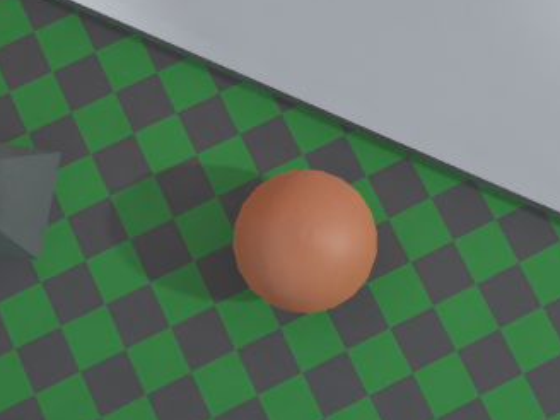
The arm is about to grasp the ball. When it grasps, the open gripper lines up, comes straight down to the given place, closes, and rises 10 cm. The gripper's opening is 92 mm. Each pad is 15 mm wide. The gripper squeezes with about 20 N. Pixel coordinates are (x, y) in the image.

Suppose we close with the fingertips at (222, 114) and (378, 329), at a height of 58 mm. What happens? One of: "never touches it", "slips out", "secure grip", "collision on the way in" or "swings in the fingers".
never touches it
